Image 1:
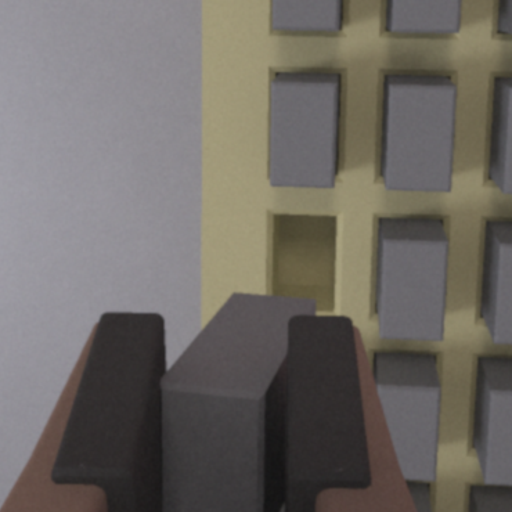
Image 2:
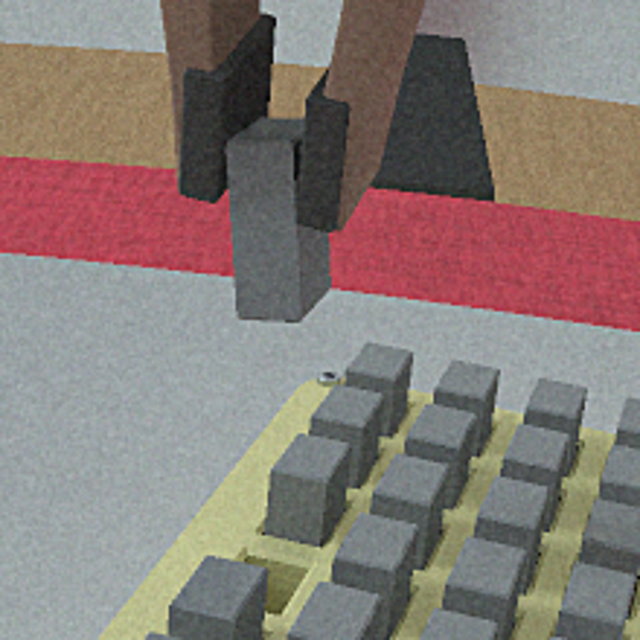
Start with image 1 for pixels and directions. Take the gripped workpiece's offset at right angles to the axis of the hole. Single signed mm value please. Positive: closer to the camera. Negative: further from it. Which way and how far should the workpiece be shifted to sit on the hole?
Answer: -2.3
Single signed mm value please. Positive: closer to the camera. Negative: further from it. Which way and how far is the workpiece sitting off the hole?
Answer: 2.3
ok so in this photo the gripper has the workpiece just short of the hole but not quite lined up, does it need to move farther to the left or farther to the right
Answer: farther to the right
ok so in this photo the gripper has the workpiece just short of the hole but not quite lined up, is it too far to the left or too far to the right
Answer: too far to the left
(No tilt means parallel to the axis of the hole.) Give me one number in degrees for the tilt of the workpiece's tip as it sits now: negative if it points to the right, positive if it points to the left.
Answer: -8°
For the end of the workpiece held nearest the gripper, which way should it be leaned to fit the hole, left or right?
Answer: right
